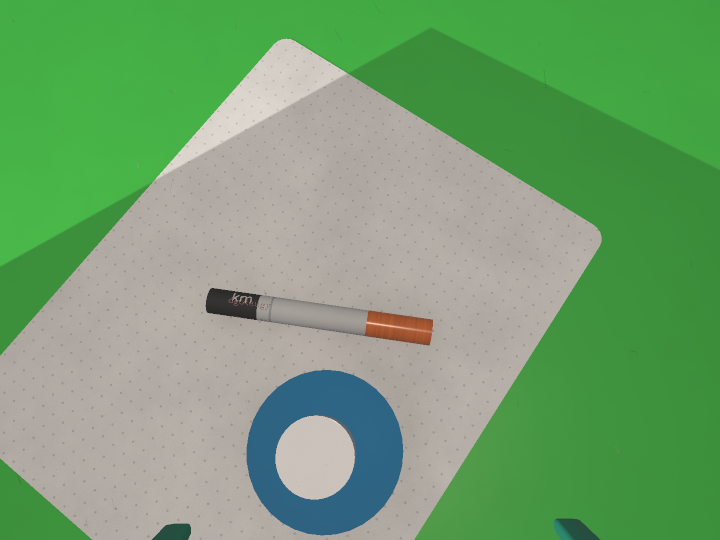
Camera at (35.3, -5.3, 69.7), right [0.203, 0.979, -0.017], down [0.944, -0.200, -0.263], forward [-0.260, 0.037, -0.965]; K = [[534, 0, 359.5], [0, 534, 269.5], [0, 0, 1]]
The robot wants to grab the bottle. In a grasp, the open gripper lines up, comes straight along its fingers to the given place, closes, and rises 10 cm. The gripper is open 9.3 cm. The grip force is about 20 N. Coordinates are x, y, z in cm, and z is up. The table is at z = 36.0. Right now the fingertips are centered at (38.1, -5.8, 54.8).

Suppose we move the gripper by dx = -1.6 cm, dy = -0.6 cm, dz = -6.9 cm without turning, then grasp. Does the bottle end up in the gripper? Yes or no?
Yes

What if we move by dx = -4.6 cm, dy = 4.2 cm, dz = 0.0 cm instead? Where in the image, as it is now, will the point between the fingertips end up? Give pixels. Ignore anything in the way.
(482, 318)

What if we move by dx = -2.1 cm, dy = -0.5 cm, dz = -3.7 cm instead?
(344, 442)

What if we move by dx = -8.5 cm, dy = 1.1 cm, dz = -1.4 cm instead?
(348, 229)

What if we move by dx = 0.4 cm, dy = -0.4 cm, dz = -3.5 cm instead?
(361, 520)

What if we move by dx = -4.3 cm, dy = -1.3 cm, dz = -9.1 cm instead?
(322, 386)

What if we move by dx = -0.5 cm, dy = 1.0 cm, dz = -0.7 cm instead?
(402, 493)
